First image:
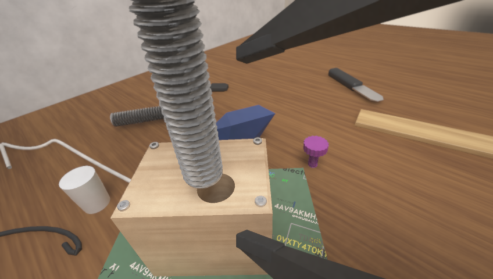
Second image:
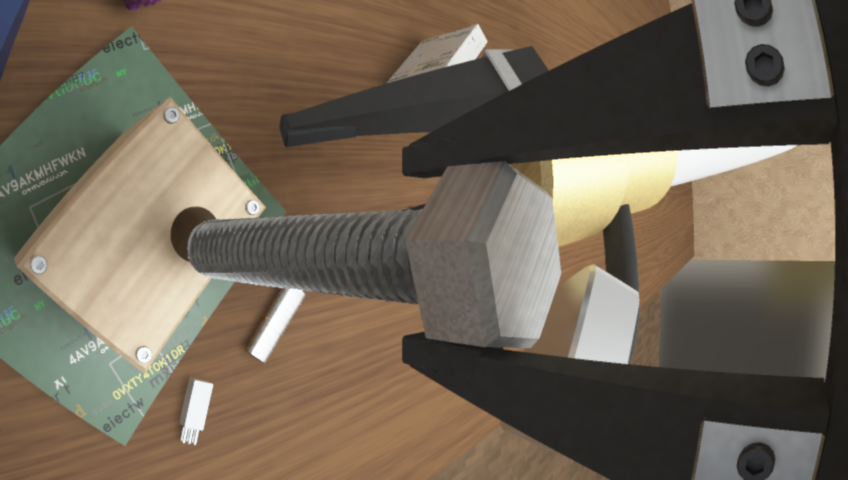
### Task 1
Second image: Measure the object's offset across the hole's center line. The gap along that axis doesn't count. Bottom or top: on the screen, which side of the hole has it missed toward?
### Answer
bottom
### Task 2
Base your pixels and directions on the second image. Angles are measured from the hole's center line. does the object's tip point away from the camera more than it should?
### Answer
no
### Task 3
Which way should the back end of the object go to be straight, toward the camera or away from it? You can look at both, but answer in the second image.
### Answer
Toward the camera, by 3°.
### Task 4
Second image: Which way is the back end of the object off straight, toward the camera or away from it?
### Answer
Away from the camera, by 3°.
